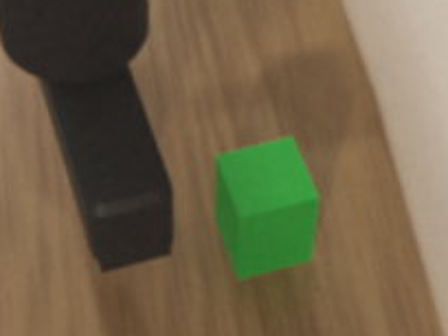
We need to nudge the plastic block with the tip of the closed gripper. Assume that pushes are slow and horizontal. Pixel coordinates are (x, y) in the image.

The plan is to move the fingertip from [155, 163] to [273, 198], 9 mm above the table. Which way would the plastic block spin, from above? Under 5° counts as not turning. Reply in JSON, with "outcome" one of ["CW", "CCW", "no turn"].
{"outcome": "CW"}
